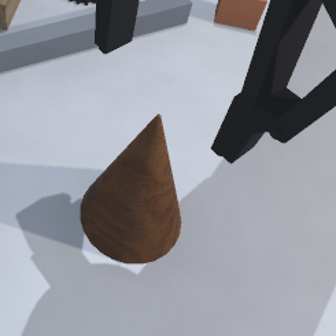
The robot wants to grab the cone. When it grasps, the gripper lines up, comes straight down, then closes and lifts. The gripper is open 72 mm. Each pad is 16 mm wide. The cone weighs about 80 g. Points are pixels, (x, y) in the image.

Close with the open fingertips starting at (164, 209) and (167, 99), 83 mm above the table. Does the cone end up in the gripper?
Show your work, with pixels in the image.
Way in: clear.
The fingers overlap it by 23 mm from their tips.
Width at the pads: 16 mm
Once gripped, the pads press on it about 20° from head-on.
Weight: about 80 g
Center of mass: (136, 194), 3 mm horizontally from the middle of where it's gripped
The pads can hold that.
Answer: Yes
